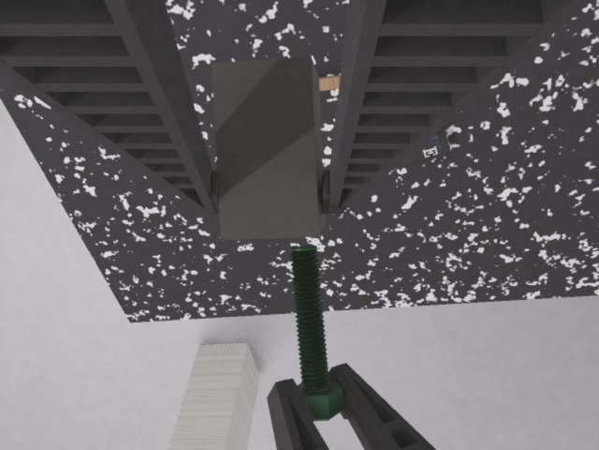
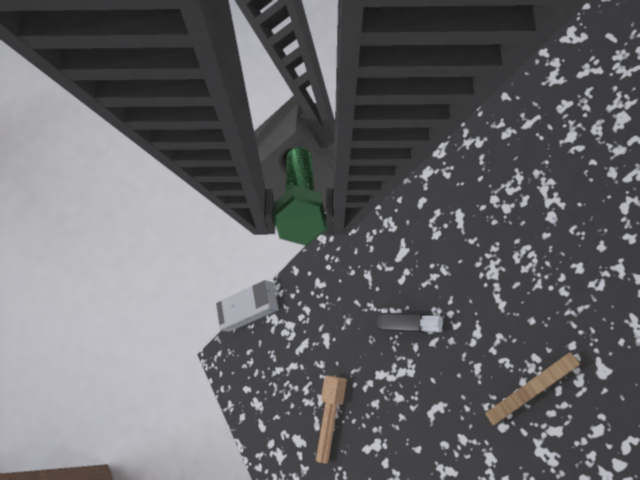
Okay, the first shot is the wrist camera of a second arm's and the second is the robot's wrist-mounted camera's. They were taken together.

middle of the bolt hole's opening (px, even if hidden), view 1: (292, 235)
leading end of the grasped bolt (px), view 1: (303, 246)
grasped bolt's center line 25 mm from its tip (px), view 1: (309, 319)
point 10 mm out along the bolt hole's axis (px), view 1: (293, 264)
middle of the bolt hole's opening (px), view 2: (294, 161)
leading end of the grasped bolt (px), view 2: (299, 158)
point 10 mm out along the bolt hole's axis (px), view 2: (293, 171)
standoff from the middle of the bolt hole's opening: 3.9 mm
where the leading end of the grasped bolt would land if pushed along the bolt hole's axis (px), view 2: (300, 154)
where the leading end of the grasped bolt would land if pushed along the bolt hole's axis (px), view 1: (302, 235)
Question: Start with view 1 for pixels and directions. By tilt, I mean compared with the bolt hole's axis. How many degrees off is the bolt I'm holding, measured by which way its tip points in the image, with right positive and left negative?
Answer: -3°
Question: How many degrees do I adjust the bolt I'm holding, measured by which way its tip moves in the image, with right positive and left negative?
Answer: 3°
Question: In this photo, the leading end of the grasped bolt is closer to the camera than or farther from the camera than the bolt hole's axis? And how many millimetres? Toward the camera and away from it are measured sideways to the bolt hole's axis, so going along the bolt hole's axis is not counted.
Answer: 1.1 mm closer
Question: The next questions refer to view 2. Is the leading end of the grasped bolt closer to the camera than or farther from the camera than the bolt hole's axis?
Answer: closer
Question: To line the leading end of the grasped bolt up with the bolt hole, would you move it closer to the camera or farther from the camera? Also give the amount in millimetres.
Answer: 3.2 mm farther
